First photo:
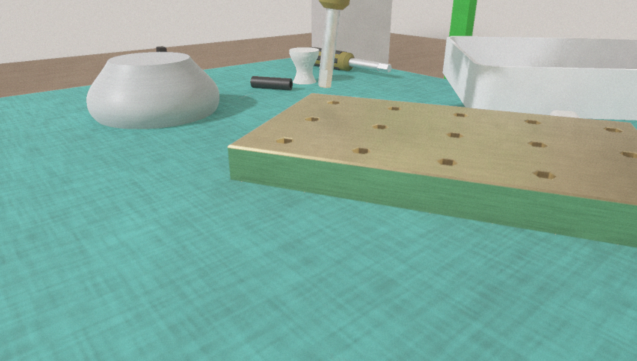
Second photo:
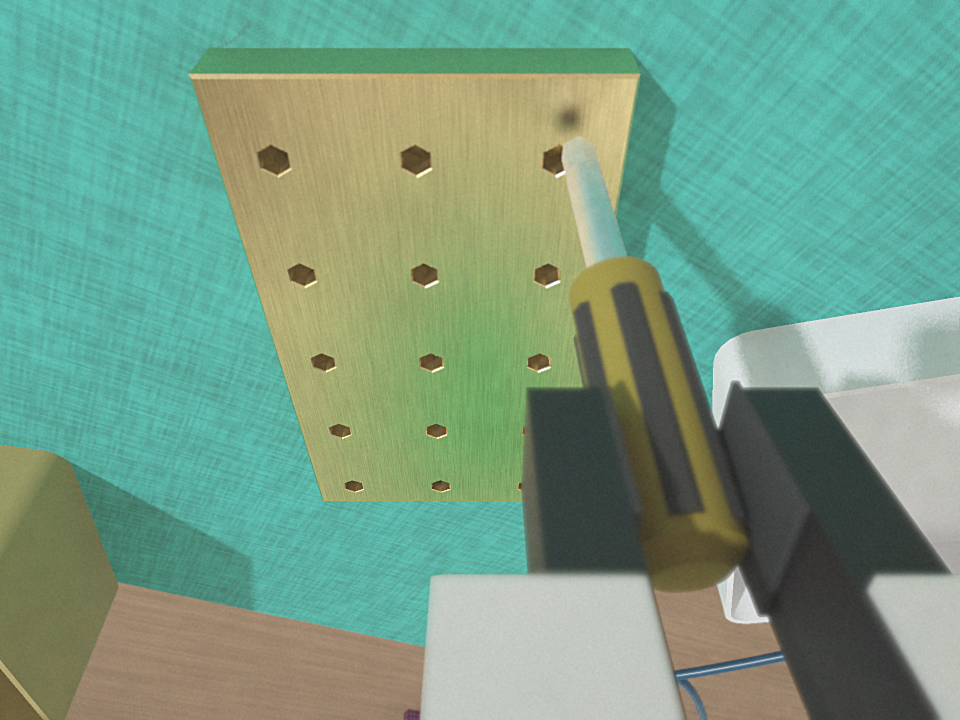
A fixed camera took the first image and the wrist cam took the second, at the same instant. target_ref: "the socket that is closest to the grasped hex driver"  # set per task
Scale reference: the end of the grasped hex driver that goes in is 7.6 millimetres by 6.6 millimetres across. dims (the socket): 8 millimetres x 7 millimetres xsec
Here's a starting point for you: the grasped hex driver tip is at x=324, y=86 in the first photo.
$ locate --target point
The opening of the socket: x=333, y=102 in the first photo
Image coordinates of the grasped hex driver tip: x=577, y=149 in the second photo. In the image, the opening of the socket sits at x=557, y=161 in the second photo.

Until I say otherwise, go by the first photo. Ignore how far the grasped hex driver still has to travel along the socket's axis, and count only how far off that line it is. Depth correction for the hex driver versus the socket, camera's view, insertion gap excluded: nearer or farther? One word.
nearer

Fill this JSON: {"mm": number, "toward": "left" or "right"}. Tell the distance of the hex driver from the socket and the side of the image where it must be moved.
{"mm": 5.6, "toward": "right"}

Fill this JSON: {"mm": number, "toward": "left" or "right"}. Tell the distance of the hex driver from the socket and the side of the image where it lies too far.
{"mm": 5.6, "toward": "left"}

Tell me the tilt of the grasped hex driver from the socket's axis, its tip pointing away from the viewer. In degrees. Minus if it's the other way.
-1

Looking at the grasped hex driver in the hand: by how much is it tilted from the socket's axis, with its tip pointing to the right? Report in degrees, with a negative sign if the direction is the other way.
-6

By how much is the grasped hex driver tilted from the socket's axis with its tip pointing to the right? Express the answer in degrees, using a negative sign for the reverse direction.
-6

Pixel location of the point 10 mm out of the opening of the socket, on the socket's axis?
x=334, y=84

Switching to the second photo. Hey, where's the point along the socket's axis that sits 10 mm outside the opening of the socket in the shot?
x=561, y=182

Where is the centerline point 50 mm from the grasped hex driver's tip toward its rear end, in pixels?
x=620, y=312

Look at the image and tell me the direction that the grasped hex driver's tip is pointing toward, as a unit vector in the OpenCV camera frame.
[-0.06, -0.77, 0.63]

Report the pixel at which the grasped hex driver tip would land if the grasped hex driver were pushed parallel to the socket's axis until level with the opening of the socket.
x=573, y=133

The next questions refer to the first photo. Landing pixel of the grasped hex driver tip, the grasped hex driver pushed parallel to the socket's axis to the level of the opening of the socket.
x=324, y=99
